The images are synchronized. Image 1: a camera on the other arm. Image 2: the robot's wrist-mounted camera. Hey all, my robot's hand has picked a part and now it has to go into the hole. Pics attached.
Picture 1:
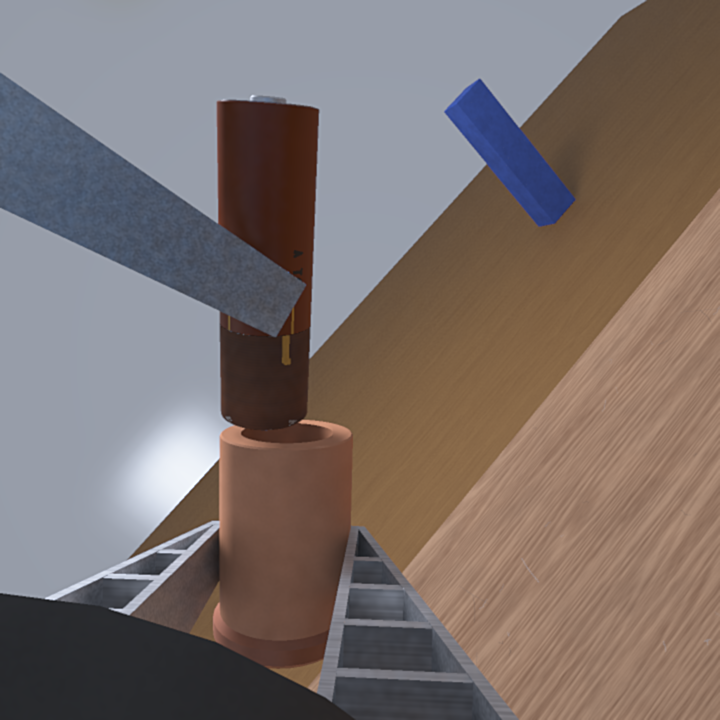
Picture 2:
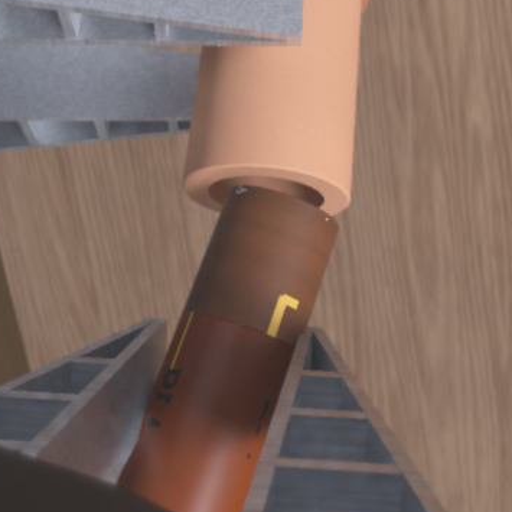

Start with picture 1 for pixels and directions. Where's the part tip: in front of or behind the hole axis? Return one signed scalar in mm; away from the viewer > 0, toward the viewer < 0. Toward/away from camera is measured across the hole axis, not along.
4.5
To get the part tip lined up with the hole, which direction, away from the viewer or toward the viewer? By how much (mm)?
toward, 4.5 mm
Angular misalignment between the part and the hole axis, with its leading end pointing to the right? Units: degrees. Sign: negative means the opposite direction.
-0.5
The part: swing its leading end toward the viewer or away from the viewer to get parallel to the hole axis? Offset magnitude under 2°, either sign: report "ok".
toward
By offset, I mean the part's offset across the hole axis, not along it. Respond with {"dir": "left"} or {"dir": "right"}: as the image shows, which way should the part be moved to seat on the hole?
{"dir": "right"}
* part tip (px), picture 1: (264, 412)
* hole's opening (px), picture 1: (287, 432)
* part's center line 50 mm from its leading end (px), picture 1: (267, 203)
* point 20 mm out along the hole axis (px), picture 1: (288, 349)
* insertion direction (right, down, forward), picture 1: [-0.02, 0.99, 0.10]
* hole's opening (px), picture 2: (266, 196)
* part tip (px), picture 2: (284, 208)
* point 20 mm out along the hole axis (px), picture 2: (255, 302)
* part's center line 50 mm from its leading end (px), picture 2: (181, 499)
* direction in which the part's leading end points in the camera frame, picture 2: [0.30, -0.87, 0.38]
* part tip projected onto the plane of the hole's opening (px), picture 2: (286, 187)
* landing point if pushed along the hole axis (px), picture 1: (264, 428)
